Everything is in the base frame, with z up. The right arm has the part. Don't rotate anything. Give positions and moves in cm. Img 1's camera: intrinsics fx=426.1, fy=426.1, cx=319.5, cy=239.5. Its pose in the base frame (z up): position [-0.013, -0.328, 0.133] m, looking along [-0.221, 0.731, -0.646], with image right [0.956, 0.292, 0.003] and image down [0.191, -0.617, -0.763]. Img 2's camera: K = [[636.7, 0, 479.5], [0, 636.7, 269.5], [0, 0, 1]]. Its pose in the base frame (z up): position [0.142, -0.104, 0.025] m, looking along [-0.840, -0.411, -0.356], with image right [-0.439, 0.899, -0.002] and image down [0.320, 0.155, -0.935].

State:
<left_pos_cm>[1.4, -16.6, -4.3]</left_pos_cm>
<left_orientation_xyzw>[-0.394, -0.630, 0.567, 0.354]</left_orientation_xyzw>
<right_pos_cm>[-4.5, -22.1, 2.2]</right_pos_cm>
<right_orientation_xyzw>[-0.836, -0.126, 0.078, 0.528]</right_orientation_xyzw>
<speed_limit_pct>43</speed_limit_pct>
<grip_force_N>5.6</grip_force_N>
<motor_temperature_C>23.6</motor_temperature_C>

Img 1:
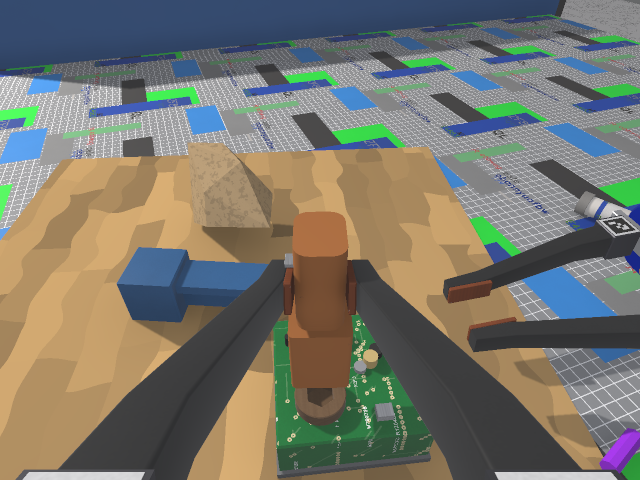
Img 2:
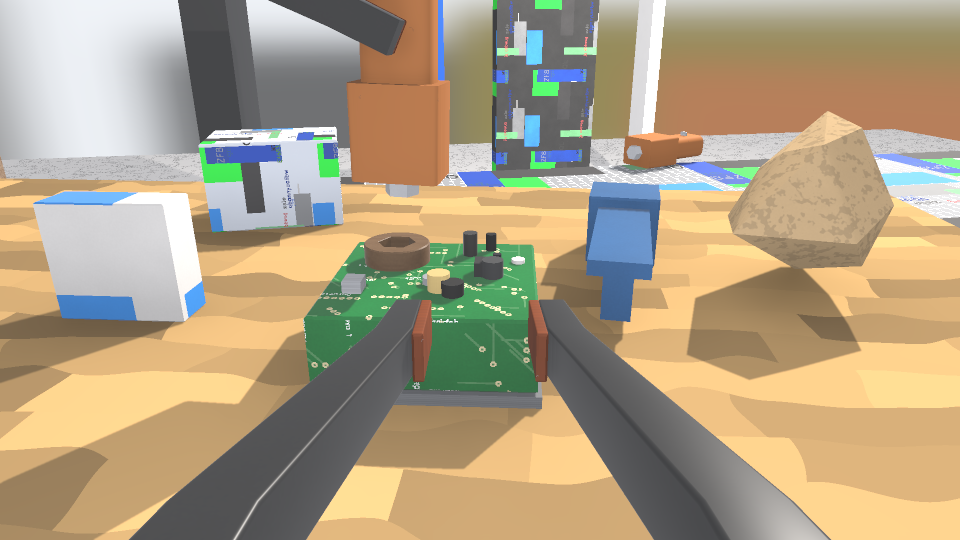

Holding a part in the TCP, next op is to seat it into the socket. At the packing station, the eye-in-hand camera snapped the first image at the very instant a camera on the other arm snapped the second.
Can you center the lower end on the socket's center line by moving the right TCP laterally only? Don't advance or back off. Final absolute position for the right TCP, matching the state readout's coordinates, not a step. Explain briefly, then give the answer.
Now at [-4.5, -22.1, 2.2]
Move by [0.1, -0.3, 0.0]
x: -4.5 + 0.1 = -4.4
y: -22.1 - 0.3 = -22.4
z: 2.2 + 0.0 = 2.2
Answer: [-4.4, -22.4, 2.2]
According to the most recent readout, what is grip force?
5.6 N
